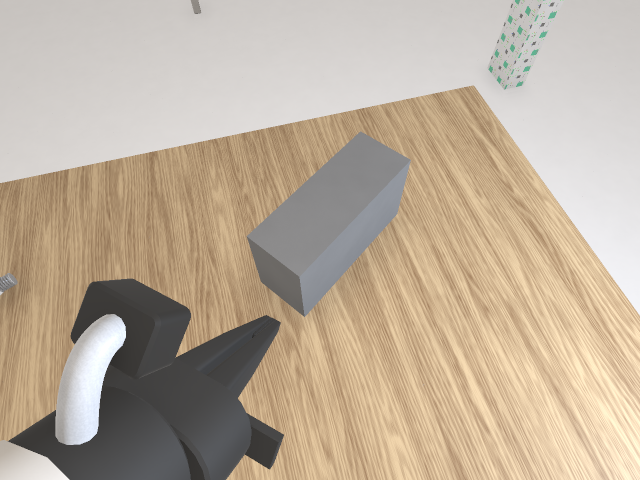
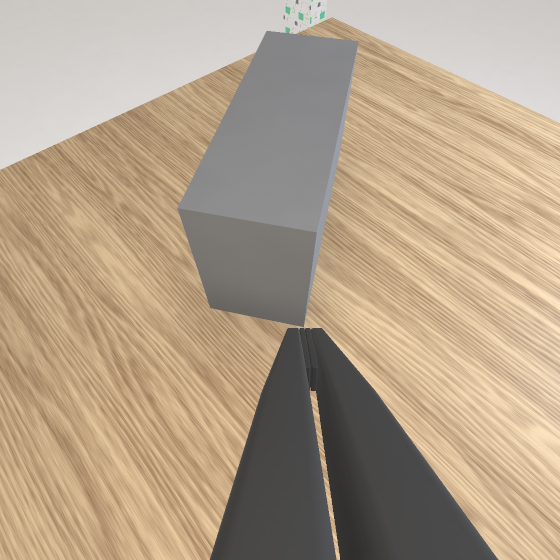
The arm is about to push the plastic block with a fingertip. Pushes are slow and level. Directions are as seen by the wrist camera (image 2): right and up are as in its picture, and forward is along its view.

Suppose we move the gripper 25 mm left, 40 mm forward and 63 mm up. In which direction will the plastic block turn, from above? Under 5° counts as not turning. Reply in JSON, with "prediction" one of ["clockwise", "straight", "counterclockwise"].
{"prediction": "clockwise"}

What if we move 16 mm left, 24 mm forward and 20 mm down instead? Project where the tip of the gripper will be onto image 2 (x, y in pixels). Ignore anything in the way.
(266, 374)

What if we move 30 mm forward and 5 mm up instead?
(300, 316)

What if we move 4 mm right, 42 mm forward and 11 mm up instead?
(307, 303)
